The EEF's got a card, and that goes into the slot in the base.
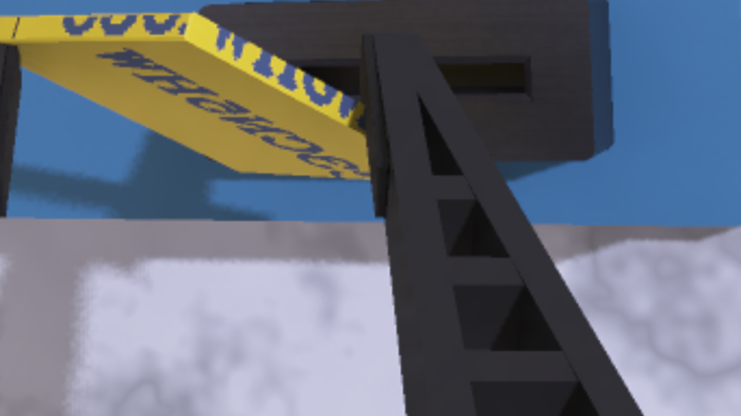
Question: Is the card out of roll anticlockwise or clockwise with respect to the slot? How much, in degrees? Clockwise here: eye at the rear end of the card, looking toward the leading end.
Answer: Clockwise, 5°

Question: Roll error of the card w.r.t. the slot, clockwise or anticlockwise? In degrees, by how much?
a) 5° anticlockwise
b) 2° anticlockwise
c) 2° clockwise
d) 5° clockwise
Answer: d

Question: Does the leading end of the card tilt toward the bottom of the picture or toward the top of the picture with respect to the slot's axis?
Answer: Down

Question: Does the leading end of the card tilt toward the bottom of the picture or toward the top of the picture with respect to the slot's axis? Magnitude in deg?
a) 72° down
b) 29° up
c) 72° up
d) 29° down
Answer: d

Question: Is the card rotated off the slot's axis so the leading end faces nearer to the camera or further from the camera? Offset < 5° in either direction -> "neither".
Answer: Nearer
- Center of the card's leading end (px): [346, 166]
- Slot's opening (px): [388, 80]
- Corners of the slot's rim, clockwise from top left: [259, 67], [523, 63], [524, 93], [260, 96]
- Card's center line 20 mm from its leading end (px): [185, 83]
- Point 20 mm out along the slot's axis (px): [325, 93]
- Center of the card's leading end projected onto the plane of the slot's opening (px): [395, 150]
